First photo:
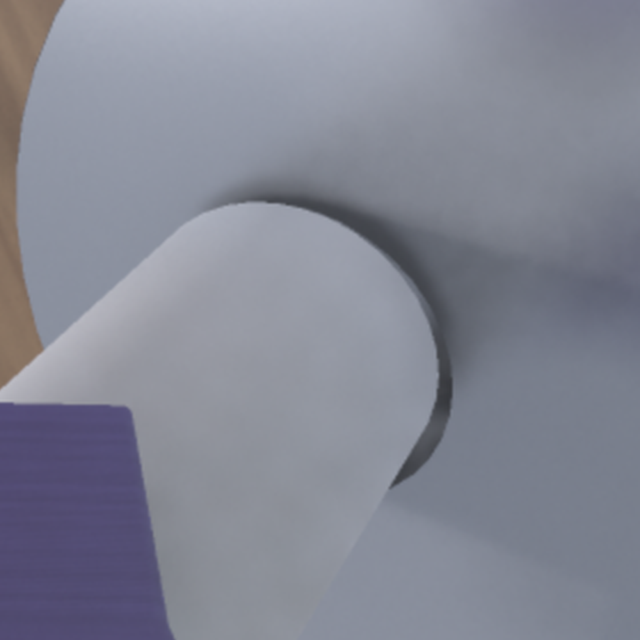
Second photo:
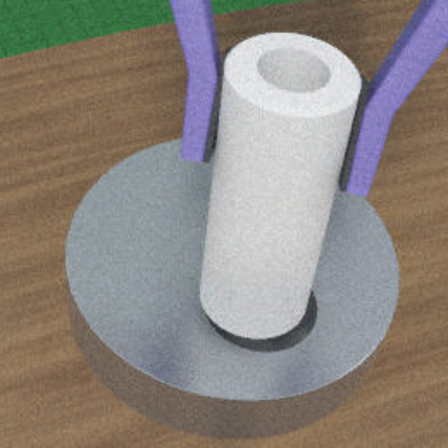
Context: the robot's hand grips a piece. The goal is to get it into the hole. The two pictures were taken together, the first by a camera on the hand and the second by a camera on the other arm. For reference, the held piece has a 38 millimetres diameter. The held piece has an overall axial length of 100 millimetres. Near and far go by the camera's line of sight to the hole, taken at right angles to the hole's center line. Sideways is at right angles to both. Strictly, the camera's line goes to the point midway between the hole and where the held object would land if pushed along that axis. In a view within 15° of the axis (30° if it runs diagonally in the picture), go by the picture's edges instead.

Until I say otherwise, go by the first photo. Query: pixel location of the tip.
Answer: [281, 346]
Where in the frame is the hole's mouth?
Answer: [289, 354]
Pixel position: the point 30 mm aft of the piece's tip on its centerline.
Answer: [176, 473]
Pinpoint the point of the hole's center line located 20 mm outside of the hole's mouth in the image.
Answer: [216, 433]
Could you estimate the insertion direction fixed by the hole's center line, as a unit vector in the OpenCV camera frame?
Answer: [0.57, -0.36, 0.74]
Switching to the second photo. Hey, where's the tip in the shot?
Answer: [253, 295]
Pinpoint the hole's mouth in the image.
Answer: [260, 303]
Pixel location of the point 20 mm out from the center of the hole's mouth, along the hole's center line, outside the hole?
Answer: [269, 269]
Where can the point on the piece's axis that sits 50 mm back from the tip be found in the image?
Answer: [271, 194]
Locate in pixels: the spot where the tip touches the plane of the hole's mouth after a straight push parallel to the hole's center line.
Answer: [252, 301]
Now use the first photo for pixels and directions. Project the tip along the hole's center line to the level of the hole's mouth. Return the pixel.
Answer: [293, 333]
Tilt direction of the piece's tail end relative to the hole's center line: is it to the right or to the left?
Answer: Right
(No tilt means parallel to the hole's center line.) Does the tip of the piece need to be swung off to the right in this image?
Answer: Yes.
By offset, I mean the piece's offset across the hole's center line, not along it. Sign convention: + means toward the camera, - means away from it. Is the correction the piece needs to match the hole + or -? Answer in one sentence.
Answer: The correction is -.
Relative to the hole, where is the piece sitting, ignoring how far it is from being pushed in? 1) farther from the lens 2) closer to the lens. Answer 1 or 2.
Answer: 2
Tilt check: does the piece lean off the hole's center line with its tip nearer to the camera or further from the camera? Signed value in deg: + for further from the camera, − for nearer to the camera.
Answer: 3
